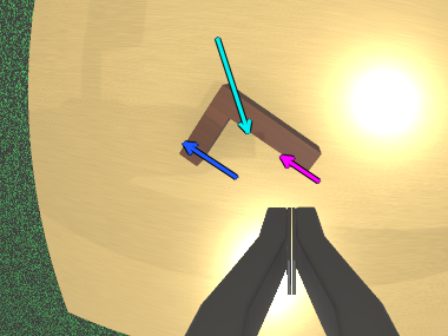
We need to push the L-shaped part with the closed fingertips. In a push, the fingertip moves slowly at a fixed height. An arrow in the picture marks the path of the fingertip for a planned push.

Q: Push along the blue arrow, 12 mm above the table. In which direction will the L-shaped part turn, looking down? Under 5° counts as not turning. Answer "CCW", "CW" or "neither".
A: CW
